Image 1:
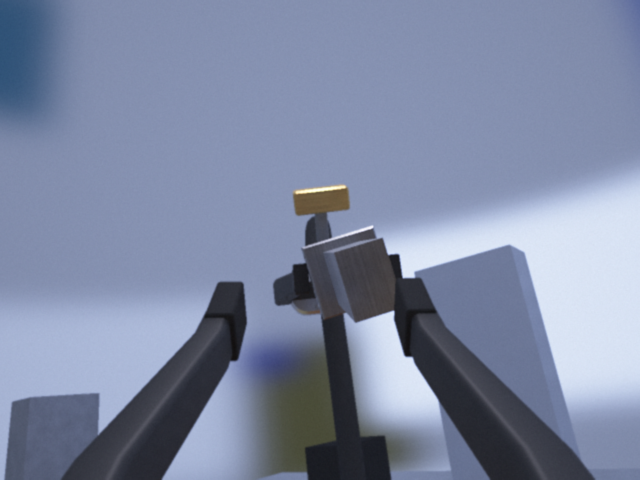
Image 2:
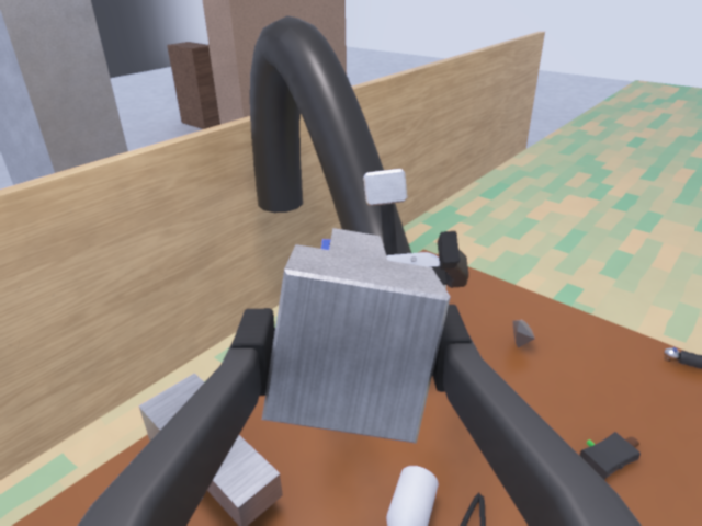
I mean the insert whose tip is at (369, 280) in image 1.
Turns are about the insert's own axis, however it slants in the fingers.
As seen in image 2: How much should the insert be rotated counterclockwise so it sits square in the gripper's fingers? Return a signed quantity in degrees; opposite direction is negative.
11

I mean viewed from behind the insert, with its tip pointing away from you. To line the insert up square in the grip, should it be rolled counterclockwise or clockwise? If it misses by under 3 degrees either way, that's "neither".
Counterclockwise

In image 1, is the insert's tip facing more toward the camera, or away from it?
Toward
